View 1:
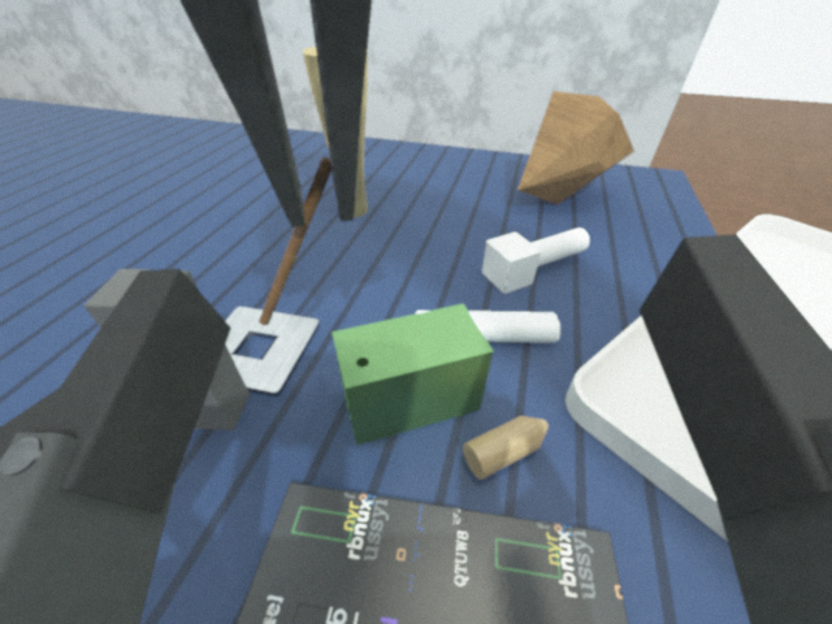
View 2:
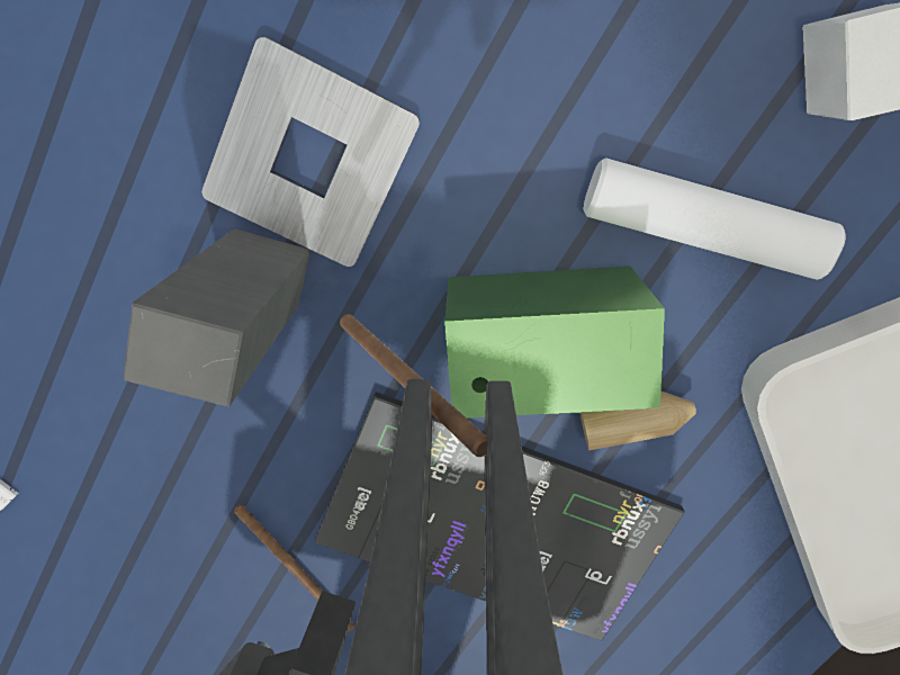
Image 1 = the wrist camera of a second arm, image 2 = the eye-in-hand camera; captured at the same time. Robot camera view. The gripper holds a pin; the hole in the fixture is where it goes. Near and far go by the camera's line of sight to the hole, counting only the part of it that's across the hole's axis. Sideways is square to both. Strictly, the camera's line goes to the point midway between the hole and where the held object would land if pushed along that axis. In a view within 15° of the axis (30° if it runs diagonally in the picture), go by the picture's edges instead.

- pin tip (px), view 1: (263, 322)
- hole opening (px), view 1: (362, 362)
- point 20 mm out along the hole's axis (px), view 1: (357, 325)
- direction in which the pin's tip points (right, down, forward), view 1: [-0.48, 0.70, 0.53]
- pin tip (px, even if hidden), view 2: (346, 320)
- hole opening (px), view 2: (480, 385)
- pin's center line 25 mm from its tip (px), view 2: (384, 356)
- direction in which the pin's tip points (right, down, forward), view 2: [-0.47, -0.35, 0.81]
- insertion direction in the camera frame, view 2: [0.02, -0.37, 0.93]
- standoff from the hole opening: 8 mm
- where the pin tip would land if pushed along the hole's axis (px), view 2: (351, 310)
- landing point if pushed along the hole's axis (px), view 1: (268, 337)
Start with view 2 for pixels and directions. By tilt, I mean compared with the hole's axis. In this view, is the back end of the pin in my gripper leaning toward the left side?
No
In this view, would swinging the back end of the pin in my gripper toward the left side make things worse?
No
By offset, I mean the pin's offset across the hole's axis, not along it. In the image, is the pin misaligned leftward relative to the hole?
Yes
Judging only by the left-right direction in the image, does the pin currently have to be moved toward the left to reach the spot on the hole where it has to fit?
No
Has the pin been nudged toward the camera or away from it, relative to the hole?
Toward it
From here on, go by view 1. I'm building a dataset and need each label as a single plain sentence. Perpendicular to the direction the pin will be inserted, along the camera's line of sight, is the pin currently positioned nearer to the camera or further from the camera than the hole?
It is positioned further from the camera.
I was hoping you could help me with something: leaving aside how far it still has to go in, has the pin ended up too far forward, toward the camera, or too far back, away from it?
back
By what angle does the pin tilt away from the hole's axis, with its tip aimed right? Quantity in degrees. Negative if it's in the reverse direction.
-29
